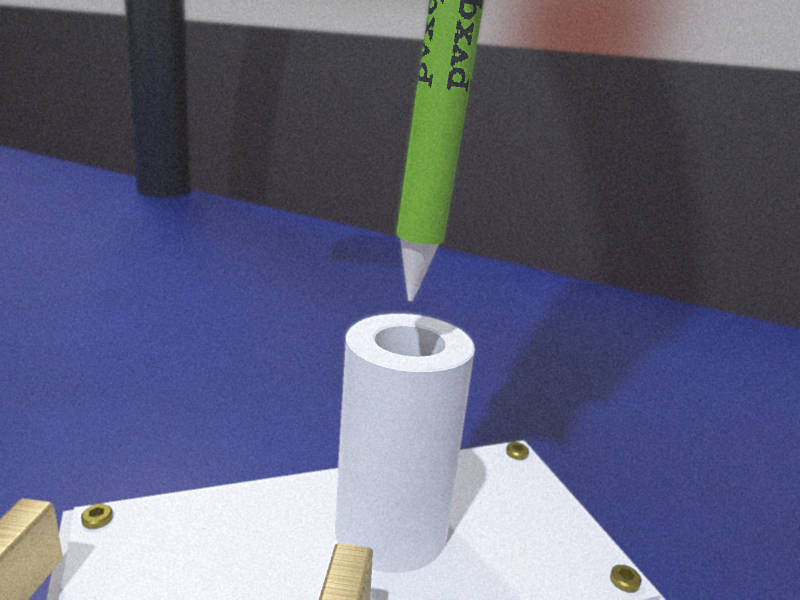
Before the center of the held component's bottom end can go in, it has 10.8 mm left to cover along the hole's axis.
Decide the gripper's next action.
Tilt the held component's upper end 3° to the left, pivoting on its bottom. Shift the held component 4.4 mm further from the camera. Then slide it straight in.
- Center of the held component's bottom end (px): (410, 300)
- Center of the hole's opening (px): (410, 339)
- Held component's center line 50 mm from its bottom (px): (451, 31)
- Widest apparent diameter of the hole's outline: 71 px
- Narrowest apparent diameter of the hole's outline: 31 px
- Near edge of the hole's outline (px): (408, 355)
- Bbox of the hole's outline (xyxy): [375, 324, 445, 355]
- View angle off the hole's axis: 65°
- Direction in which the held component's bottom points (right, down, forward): [-0.13, 0.92, 0.37]
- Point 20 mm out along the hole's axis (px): (419, 250)
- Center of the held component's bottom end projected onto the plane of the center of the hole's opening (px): (405, 347)
